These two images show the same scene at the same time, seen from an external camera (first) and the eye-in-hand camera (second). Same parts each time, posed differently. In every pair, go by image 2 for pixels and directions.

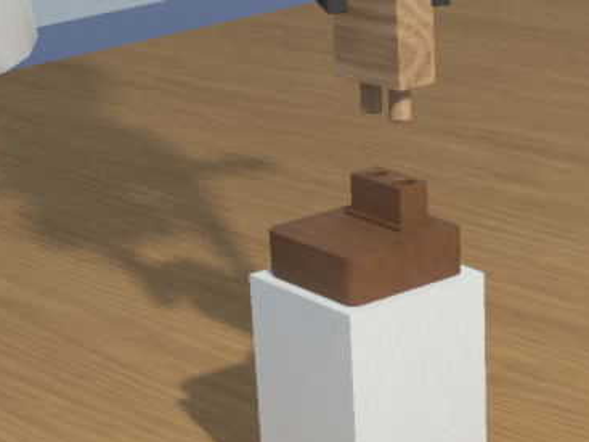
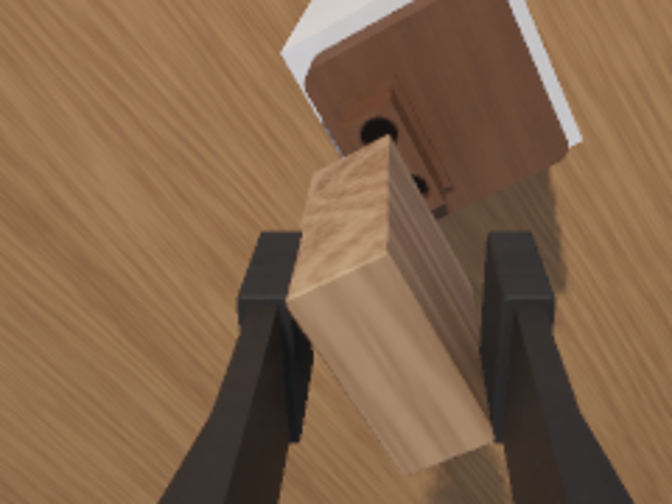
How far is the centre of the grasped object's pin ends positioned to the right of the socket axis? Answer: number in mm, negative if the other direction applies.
0

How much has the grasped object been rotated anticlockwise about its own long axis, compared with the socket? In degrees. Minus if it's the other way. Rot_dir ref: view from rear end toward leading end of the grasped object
0.0

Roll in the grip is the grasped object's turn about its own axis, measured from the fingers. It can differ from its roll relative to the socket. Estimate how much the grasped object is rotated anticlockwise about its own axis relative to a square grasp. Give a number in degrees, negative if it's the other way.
27.7

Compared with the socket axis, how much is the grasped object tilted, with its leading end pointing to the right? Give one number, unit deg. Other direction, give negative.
-0.2

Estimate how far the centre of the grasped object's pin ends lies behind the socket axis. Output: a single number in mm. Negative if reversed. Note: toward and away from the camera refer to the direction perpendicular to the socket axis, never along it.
0

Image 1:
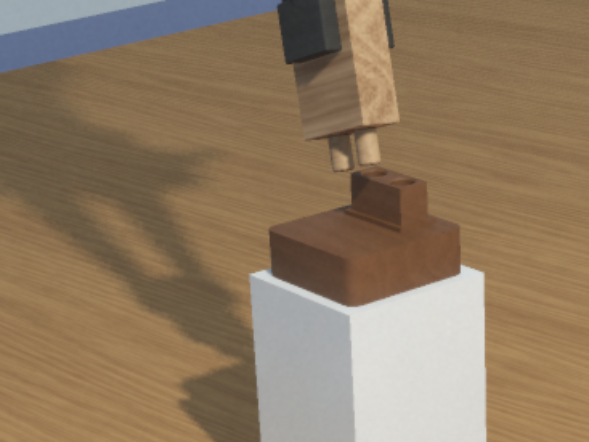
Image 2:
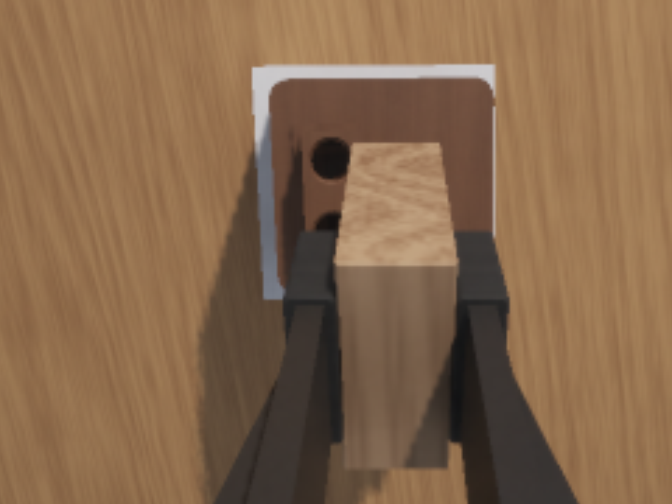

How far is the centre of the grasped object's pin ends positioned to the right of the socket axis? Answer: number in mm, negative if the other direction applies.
13

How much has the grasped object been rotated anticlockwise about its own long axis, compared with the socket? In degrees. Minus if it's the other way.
0.0

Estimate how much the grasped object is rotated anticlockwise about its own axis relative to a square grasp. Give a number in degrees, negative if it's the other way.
0.0

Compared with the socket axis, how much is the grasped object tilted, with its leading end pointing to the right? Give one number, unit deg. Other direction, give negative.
6.4

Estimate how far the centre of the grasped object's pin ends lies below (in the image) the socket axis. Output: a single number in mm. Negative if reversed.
1

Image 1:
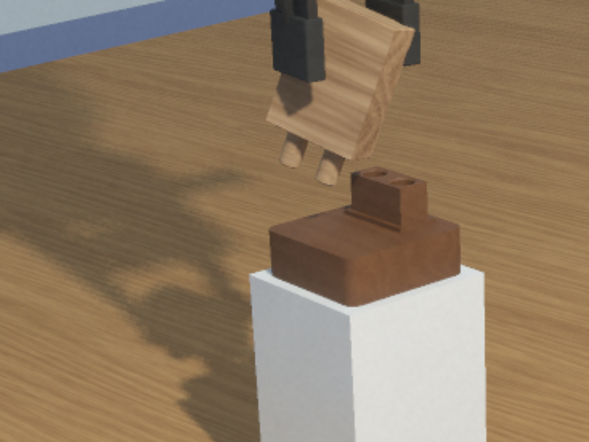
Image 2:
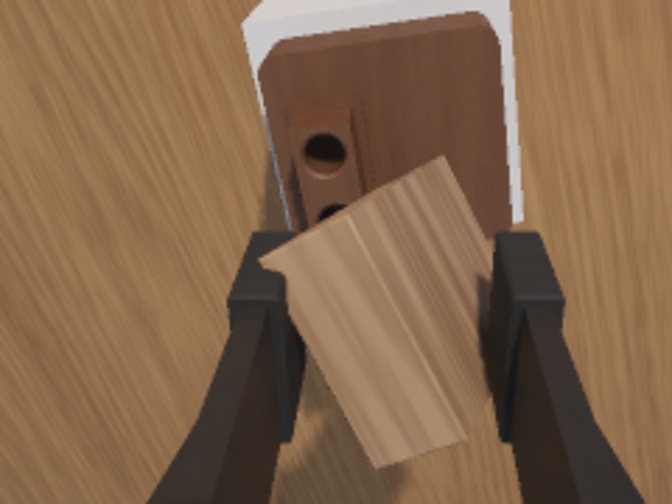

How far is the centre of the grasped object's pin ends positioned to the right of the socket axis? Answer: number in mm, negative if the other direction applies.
29

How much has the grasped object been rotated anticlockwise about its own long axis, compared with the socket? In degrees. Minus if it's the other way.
22.8

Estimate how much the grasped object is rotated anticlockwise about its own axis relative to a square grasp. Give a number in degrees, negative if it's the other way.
29.3

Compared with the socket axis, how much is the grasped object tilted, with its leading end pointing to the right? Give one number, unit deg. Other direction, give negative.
18.8

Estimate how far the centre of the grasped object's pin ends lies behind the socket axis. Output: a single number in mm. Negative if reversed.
9
